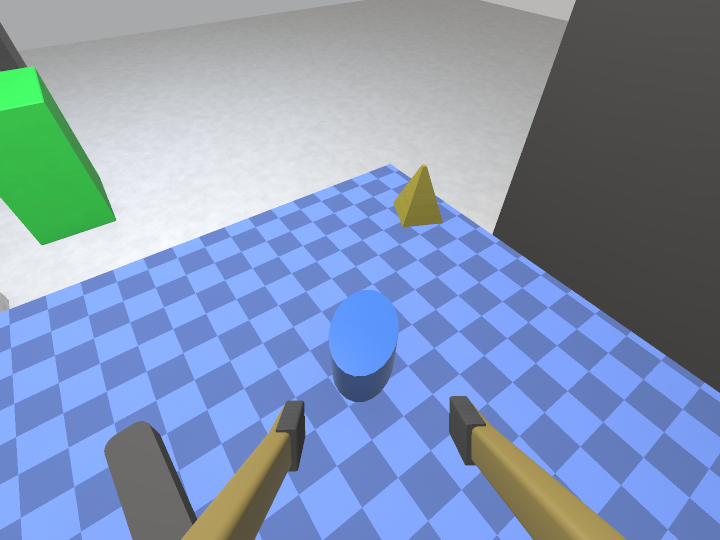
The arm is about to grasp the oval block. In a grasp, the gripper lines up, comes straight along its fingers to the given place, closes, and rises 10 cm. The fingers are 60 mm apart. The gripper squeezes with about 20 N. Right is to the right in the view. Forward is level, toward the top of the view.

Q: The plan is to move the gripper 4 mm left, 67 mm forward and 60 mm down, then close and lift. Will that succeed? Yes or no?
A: Yes

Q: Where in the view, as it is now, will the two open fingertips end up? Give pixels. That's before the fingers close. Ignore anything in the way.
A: (318, 351) and (408, 349)

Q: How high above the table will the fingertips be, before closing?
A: 30 mm
